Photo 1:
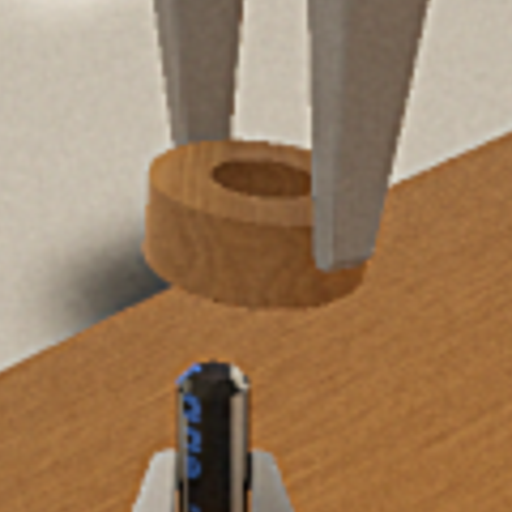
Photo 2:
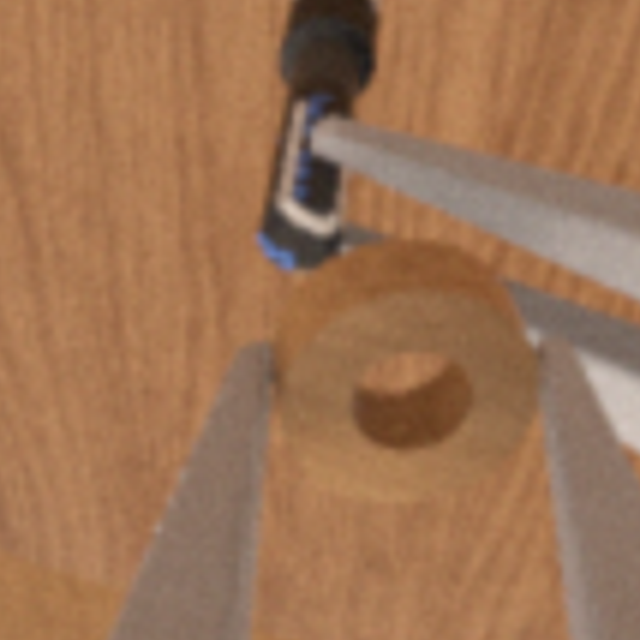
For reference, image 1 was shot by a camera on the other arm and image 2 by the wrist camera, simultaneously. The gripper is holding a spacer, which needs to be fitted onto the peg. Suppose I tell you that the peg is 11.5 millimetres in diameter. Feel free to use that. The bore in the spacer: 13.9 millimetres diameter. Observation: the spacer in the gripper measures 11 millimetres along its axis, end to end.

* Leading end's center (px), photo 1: (255, 257)
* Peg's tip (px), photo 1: (213, 370)
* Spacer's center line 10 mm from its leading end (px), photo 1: (263, 187)
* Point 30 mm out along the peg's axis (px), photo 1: (213, 178)
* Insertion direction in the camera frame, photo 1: [0.00, 0.91, 0.41]
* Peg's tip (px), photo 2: (299, 245)
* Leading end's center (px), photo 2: (396, 345)
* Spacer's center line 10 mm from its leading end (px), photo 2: (410, 395)
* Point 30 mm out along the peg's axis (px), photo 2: (280, 380)
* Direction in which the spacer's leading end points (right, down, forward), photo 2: [-0.17, -0.49, 0.85]
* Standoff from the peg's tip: 0.022 m
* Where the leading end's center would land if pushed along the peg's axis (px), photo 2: (398, 250)
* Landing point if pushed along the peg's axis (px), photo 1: (252, 404)

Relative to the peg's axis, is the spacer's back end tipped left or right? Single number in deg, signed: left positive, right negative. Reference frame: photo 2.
-10

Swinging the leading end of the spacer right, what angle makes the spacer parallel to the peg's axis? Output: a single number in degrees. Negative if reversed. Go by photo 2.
10

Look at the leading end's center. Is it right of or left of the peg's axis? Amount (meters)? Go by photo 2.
0.013 m right

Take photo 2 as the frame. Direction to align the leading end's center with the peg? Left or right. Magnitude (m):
0.013 m left

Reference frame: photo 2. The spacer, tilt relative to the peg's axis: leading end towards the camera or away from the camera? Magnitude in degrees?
1 degree away

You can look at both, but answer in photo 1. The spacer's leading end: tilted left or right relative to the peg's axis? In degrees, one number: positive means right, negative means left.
-5

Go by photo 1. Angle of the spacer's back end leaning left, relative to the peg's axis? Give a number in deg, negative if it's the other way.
-5
